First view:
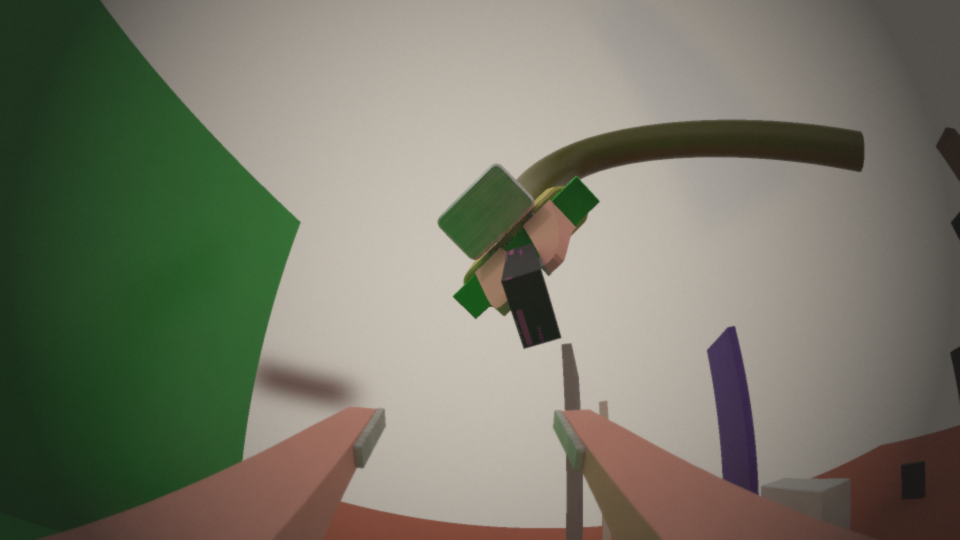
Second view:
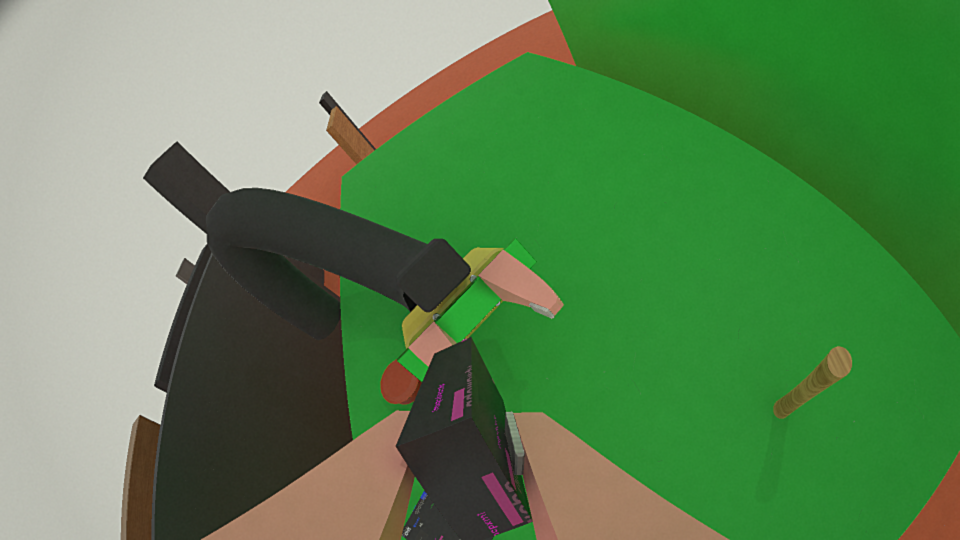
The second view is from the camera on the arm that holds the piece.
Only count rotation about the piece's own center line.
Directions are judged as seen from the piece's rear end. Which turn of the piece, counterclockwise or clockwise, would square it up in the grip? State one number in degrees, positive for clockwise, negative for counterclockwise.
26
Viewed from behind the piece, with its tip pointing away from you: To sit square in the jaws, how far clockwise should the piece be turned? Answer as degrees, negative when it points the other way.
26
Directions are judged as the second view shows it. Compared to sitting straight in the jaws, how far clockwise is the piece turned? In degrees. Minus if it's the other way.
-26
